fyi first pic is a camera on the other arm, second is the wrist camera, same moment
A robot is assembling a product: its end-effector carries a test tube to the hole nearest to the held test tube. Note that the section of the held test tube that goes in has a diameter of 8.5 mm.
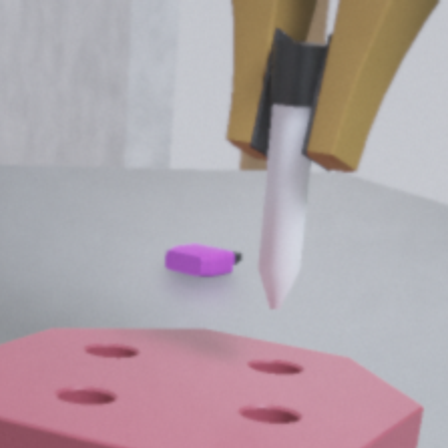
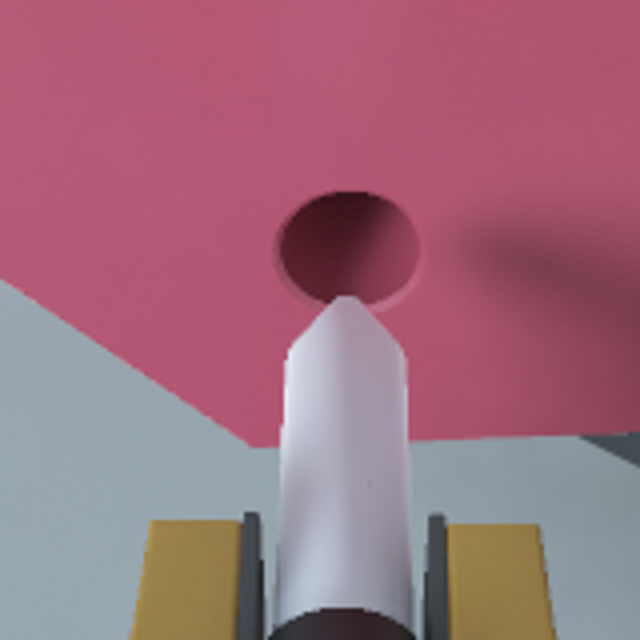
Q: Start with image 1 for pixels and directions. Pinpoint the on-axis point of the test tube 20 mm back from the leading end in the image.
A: (285, 204)
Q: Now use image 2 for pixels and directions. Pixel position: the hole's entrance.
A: (350, 254)
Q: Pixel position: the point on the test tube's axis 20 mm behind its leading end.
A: (345, 479)
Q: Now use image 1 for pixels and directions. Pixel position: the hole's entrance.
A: (275, 366)
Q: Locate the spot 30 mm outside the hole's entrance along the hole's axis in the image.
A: (292, 216)
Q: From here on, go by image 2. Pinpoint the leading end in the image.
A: (346, 306)
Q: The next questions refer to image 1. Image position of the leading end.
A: (274, 308)
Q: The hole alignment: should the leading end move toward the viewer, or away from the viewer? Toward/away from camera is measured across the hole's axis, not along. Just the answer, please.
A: Away
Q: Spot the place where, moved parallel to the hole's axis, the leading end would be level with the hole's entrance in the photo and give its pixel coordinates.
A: (267, 370)
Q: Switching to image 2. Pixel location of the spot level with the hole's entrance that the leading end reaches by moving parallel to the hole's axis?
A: (347, 212)
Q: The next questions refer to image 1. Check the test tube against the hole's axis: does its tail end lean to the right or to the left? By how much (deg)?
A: 0°
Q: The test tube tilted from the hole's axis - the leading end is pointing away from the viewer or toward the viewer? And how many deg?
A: 1° away
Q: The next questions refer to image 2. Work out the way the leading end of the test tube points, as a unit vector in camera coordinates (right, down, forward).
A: [0.03, -0.59, 0.81]
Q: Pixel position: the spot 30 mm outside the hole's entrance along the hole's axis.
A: (348, 502)
